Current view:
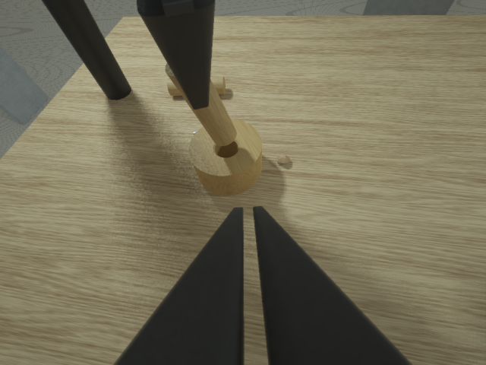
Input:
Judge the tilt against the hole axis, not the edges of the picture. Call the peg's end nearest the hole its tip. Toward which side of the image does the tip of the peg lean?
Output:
Right

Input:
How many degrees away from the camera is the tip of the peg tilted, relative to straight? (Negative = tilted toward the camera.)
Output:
3.8°

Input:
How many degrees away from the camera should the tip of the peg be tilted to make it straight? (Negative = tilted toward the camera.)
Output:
-3.8°

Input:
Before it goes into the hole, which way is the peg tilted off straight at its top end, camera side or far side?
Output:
Camera side
